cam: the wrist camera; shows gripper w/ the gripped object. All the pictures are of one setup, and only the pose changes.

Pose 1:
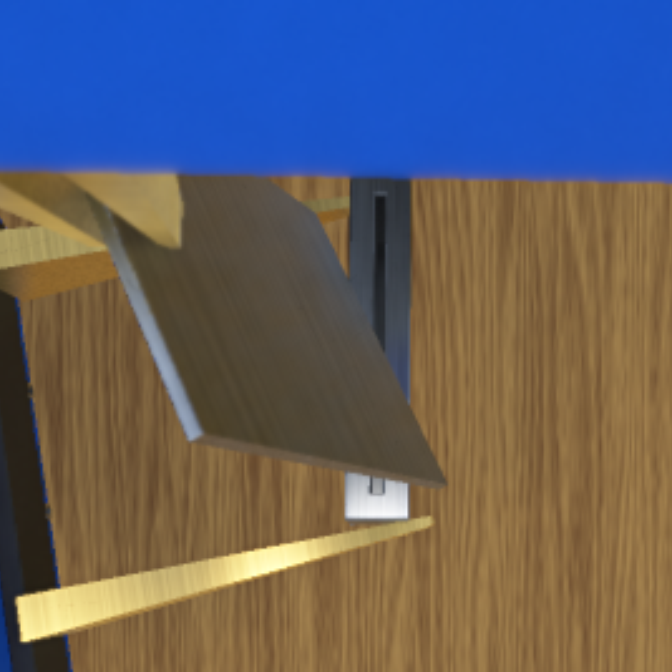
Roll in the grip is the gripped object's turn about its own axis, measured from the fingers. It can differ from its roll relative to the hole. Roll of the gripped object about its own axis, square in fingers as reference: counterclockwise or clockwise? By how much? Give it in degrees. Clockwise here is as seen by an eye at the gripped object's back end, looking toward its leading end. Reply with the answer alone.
counterclockwise, 27 deg

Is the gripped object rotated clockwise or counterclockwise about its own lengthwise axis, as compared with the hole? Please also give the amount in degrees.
counterclockwise, 27 deg

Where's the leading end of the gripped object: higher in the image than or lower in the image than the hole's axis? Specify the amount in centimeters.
lower, 0.4 cm

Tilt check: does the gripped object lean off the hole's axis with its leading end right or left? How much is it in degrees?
right, 21 deg

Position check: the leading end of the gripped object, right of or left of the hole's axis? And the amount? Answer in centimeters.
left, 0.1 cm

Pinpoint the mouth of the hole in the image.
(378, 340)

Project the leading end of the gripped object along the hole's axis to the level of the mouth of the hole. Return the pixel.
(376, 356)

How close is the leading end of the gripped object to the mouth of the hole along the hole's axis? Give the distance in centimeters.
Hard to tell when looking along the axis: probably 0 to 1.5 cm. A look from the side would settle it.

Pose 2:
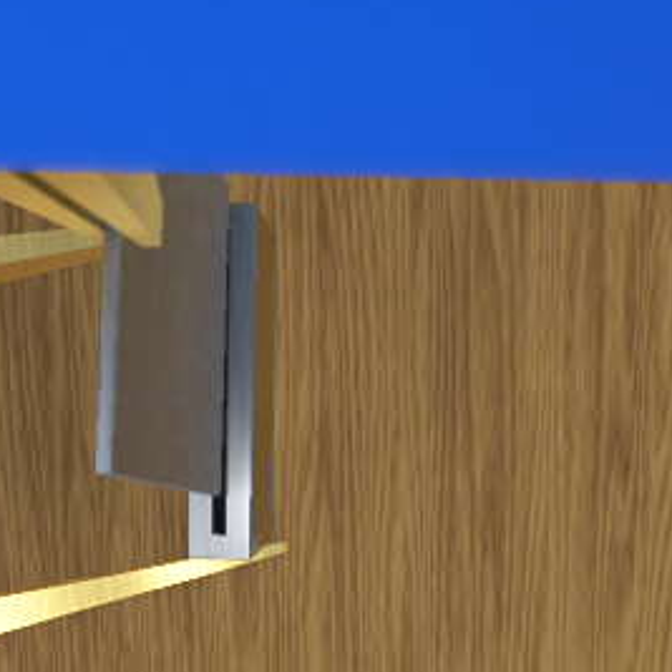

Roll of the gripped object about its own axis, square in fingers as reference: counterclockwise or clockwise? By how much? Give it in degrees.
0 deg

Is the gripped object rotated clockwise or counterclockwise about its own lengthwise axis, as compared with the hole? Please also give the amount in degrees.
0 deg

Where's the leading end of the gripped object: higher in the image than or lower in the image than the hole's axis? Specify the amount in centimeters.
higher, 0.9 cm

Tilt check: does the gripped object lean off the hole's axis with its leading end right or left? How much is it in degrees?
left, 1 deg

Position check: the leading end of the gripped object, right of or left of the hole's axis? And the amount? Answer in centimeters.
right, 0.1 cm

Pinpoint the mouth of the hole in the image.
(221, 380)

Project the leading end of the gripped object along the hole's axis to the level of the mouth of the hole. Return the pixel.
(224, 342)

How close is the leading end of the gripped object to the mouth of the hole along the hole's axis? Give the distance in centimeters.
Hard to tell when looking along the axis: probably 0 to 1 cm. A look from the side would settle it.

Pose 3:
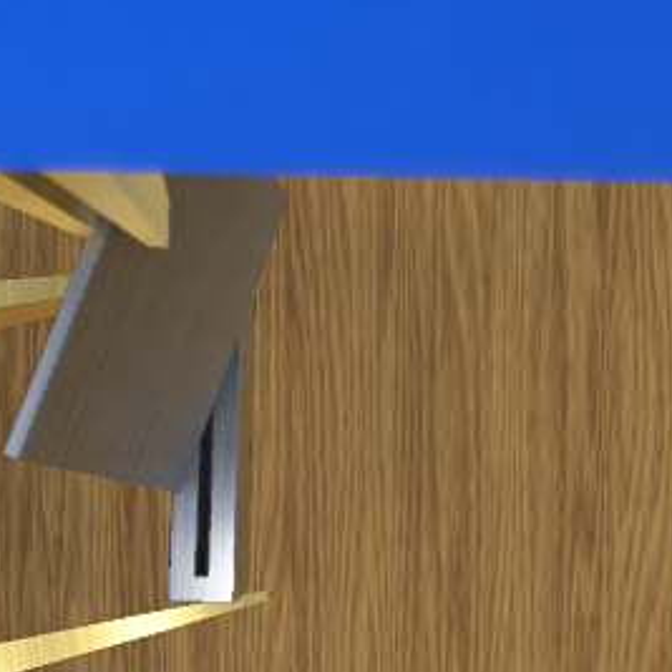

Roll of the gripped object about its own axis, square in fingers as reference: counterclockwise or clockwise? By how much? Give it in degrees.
clockwise, 18 deg

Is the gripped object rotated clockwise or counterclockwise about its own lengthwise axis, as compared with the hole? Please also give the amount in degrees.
clockwise, 18 deg

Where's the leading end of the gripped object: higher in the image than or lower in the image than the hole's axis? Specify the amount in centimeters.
higher, 1.6 cm

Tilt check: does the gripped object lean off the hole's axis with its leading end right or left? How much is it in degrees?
right, 4 deg

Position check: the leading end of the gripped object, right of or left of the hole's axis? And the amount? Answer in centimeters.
right, 0.6 cm

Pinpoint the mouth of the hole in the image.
(206, 420)

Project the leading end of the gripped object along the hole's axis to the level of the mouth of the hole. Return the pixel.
(233, 350)

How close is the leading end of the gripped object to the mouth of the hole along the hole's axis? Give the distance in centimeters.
Hard to tell when looking along the axis: probably 0 to 1.2 cm. A look from the side would settle it.
